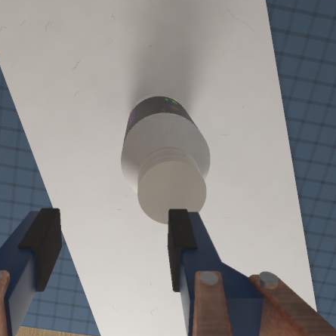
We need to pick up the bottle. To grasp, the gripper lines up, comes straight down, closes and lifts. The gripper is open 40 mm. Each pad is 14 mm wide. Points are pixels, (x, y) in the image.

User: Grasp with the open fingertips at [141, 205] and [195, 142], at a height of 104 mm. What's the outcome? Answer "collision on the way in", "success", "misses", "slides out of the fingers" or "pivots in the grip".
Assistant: success
